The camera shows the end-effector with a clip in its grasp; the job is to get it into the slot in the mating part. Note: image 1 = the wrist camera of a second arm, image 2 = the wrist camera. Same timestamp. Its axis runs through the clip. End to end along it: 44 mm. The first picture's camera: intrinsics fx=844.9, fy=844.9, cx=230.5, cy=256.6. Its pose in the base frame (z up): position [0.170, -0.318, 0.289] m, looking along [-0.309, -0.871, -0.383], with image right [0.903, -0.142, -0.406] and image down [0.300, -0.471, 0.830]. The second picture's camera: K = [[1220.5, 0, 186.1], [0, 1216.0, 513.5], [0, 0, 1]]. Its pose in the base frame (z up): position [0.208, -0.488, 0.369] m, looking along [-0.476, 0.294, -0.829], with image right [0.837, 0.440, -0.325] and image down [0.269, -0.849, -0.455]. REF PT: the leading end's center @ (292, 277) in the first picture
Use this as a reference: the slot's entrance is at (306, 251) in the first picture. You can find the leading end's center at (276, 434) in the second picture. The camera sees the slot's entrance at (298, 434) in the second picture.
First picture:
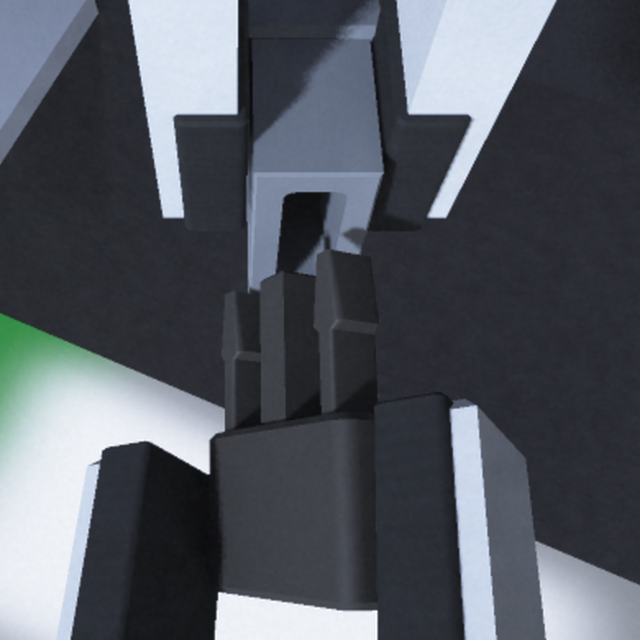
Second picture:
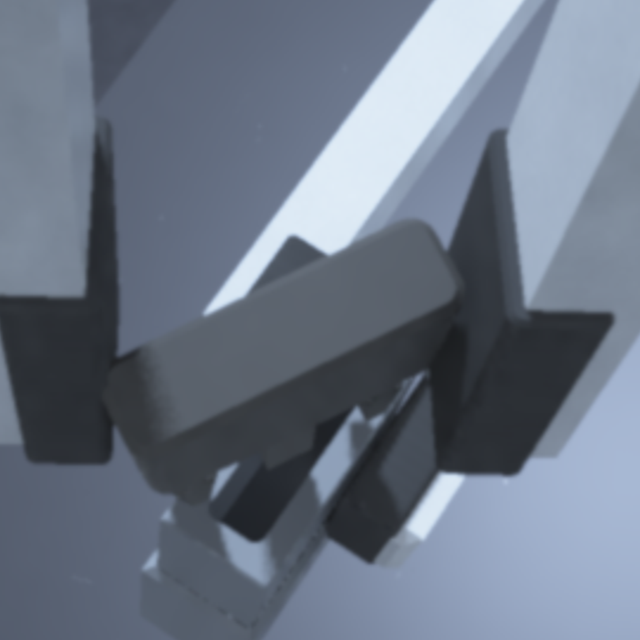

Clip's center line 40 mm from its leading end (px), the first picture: (298, 567)
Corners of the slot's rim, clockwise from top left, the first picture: (283, 192), (348, 192), (324, 299), (272, 299)
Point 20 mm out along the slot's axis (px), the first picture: (312, 382)
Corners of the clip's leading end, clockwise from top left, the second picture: (166, 456), (361, 362), (387, 412), (191, 507)
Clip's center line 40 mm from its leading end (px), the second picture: (280, 346)
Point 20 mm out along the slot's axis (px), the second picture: (321, 371)
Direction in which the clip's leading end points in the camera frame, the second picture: [0.06, 0.15, 0.99]
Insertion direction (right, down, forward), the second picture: [-0.05, 0.30, 0.95]
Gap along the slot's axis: 2.8 mm
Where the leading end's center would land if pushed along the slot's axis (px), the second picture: (274, 442)
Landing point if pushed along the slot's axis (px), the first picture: (291, 260)

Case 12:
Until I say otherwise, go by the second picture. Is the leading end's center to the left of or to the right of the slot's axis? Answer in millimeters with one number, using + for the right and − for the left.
-2.6

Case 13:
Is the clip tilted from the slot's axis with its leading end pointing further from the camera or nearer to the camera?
Further

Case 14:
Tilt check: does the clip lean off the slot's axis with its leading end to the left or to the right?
Right

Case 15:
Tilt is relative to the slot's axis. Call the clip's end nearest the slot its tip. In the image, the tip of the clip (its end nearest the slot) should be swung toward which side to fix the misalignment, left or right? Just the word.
left

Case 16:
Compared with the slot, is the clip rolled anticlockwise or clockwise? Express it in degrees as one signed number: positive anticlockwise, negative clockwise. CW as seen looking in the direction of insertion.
-30

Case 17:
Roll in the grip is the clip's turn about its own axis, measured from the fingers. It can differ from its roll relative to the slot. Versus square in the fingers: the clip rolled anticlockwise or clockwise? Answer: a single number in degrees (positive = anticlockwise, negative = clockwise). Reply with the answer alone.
+27

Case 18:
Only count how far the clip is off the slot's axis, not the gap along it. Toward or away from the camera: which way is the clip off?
Toward the camera

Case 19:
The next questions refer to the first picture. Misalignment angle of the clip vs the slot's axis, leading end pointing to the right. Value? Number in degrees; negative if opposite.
+1
